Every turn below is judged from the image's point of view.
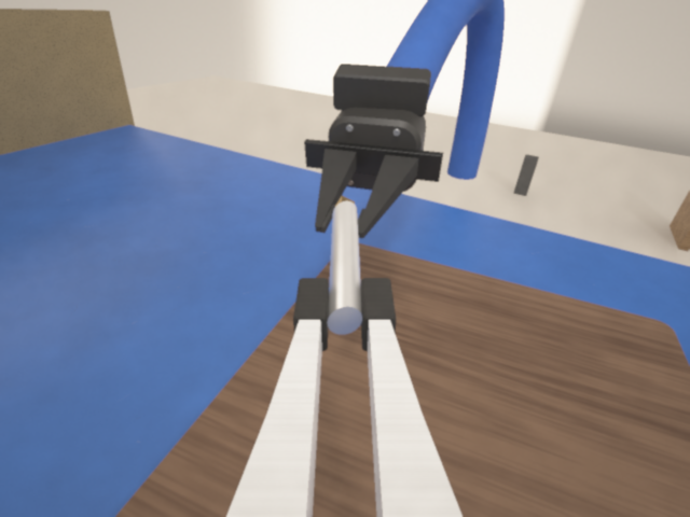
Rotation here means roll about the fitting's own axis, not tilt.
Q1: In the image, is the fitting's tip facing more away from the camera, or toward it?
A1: away

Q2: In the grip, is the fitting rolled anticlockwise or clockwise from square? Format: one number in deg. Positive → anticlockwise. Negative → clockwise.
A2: -28
